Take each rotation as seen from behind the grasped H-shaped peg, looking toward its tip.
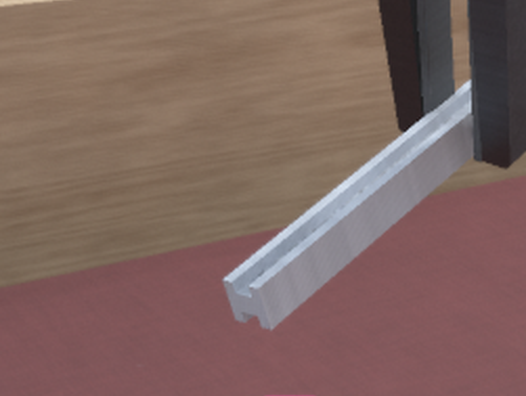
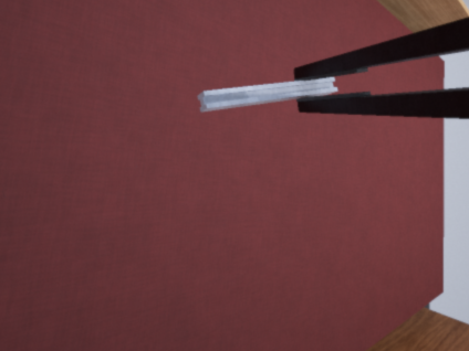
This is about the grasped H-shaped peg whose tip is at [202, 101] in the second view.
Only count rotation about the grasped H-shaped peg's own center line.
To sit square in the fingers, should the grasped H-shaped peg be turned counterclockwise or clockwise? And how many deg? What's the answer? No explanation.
Counterclockwise, 11 degrees
